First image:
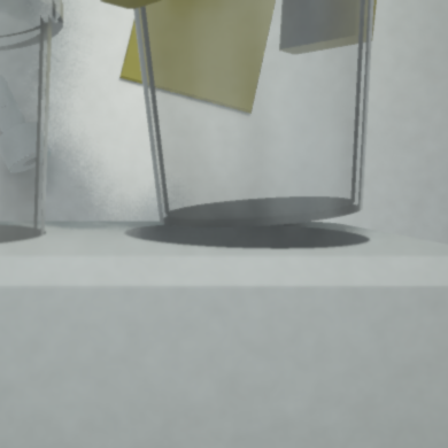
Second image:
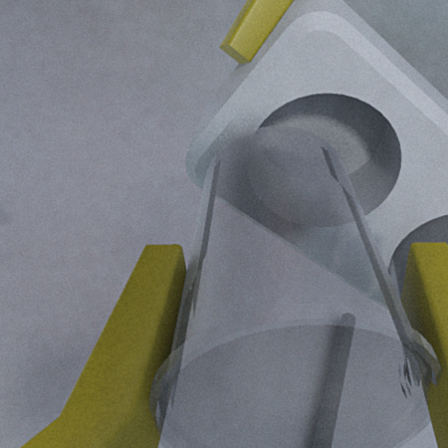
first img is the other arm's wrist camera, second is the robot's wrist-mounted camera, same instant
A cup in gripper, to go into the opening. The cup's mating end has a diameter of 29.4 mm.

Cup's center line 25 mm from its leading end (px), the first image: (249, 41)
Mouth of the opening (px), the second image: (324, 166)
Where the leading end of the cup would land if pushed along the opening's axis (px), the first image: (254, 227)
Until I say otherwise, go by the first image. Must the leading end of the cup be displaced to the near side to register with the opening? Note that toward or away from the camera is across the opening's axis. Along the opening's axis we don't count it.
Yes
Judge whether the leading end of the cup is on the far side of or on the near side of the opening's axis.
Far side
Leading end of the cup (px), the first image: (255, 213)
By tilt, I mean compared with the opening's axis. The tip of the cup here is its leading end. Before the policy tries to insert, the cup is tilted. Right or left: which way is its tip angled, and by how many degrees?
Right, 5 degrees
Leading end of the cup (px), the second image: (276, 188)
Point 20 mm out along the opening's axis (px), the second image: (330, 225)
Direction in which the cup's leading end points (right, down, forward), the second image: [-0.09, -0.60, 0.79]
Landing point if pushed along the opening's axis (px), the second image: (276, 183)
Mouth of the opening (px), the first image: (240, 233)
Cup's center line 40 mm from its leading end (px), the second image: (293, 354)
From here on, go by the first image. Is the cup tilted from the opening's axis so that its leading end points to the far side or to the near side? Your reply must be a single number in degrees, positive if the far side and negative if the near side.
+3
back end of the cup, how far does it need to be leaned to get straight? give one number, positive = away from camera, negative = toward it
+3°
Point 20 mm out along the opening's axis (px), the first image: (247, 81)
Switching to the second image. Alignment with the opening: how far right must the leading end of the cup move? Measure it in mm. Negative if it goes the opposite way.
+10
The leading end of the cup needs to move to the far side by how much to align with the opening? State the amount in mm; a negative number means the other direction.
-4
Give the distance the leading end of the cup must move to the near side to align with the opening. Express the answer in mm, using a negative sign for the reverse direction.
+4
